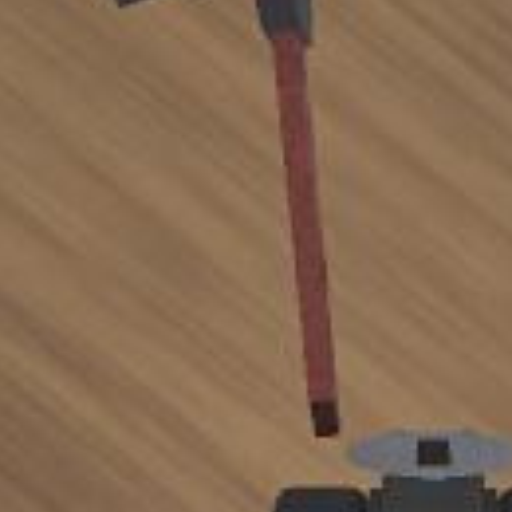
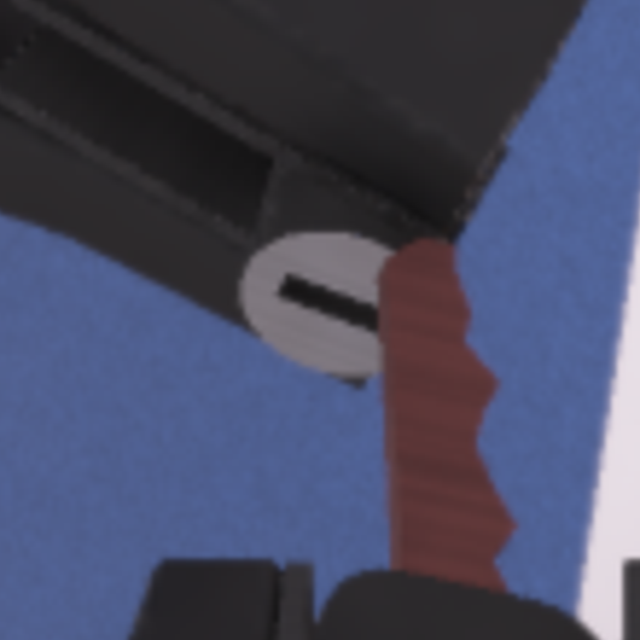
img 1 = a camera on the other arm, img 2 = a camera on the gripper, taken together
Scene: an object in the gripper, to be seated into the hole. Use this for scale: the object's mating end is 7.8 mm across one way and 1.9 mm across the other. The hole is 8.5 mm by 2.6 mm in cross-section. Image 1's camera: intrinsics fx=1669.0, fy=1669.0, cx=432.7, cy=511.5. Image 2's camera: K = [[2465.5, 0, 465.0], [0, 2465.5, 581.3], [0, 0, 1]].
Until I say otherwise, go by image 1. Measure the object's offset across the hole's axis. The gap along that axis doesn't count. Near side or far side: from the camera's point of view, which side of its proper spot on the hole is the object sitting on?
Far side
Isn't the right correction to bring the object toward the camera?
Yes
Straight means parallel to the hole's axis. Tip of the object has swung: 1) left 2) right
2
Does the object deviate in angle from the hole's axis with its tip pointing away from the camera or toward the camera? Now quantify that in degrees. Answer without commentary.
toward, 10 deg
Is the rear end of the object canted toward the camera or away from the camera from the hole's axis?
away
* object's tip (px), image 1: (328, 435)
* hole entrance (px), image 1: (433, 453)
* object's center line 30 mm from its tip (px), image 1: (289, 51)
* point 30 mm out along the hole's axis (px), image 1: (433, 52)
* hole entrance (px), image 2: (338, 305)
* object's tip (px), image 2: (434, 251)
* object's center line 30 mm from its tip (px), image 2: (458, 589)
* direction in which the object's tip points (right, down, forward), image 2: [-0.06, -0.76, 0.65]
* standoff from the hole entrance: 0 mm
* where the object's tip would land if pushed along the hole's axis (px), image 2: (435, 247)
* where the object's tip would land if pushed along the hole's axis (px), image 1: (328, 440)
